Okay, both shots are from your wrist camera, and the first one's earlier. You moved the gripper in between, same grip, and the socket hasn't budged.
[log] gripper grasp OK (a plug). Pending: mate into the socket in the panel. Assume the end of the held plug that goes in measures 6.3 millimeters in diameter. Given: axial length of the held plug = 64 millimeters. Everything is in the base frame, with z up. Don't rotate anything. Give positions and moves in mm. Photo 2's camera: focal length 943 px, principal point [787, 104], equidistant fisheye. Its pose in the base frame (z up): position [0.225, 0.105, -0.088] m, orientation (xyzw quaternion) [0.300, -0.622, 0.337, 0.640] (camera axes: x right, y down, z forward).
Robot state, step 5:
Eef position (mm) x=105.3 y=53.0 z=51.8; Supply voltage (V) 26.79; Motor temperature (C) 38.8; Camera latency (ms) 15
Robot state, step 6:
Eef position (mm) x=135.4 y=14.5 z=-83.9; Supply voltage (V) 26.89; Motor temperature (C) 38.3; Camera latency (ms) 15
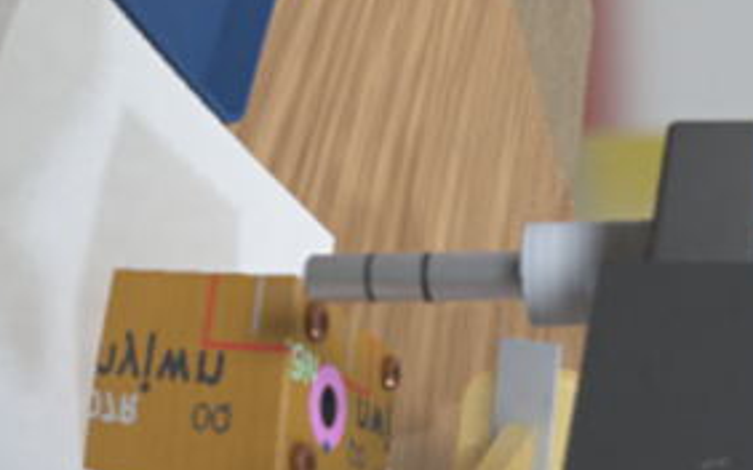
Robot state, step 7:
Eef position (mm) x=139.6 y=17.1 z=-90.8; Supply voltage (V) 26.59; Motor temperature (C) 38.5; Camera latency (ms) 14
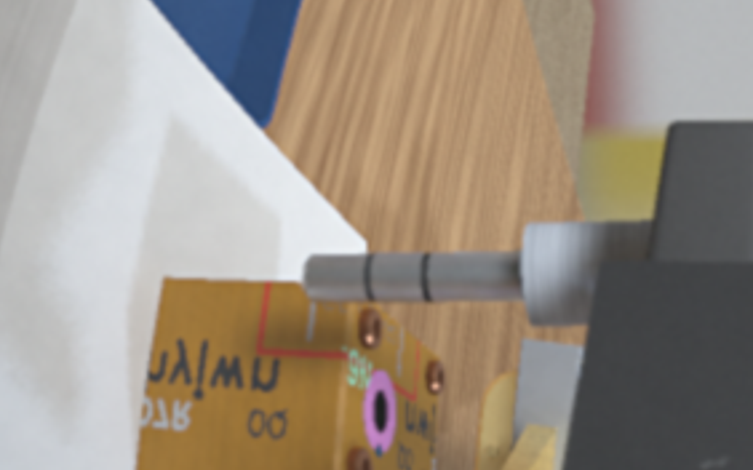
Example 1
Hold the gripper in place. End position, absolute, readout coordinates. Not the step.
x=139.6 y=17.1 z=-90.8

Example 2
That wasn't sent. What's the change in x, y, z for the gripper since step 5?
x=34.3 y=-35.9 z=-142.6
